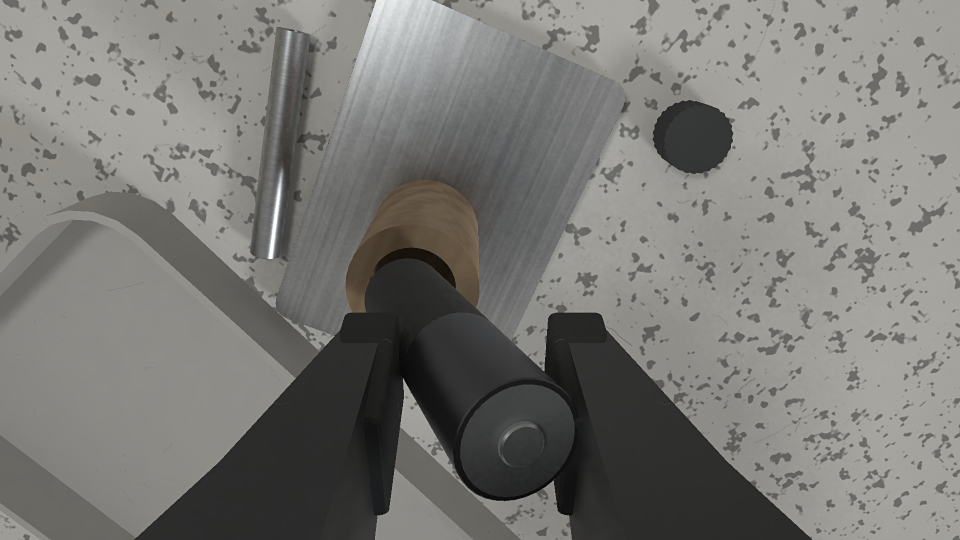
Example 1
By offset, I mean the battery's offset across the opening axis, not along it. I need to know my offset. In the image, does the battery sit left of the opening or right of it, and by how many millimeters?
Left of it, 1.2 mm
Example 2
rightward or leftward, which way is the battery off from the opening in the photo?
leftward
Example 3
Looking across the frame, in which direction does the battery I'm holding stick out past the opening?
To the left.
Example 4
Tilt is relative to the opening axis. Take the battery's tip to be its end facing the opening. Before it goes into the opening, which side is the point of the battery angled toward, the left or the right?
It's angled toward the left.
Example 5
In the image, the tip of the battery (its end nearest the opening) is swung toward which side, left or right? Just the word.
left
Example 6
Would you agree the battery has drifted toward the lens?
No
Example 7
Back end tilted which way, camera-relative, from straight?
Toward the camera.
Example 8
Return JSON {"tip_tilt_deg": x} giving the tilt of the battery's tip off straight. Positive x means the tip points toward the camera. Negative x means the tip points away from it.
{"tip_tilt_deg": -9}
